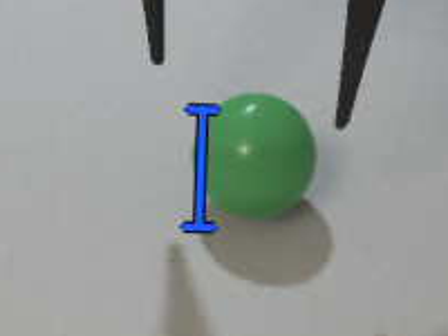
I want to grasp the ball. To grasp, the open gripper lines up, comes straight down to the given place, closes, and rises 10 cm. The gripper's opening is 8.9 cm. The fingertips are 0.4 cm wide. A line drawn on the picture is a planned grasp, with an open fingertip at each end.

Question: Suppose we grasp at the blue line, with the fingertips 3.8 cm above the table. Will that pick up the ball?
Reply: No
